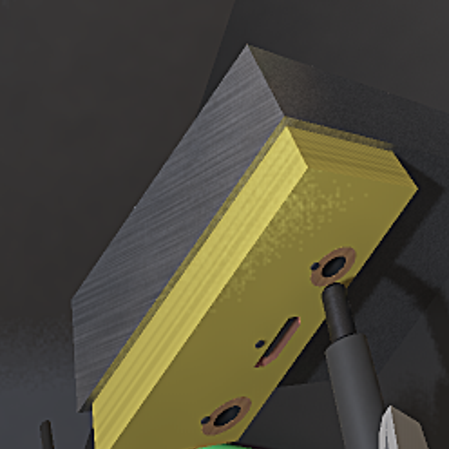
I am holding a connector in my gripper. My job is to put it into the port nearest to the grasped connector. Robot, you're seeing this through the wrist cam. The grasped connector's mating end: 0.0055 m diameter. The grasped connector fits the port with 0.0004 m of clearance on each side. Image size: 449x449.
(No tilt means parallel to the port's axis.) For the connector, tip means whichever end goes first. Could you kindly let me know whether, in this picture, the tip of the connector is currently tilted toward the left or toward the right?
The tip is tilted toward the right.
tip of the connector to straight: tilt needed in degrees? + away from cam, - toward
+8°
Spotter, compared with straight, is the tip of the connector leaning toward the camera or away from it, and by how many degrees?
Toward the camera, 8°
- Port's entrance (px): (333,266)
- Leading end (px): (332,286)
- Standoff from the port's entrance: 0.0041 m
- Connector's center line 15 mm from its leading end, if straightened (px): (363,355)
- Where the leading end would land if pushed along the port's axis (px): (324,270)
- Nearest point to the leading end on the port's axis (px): (341,283)
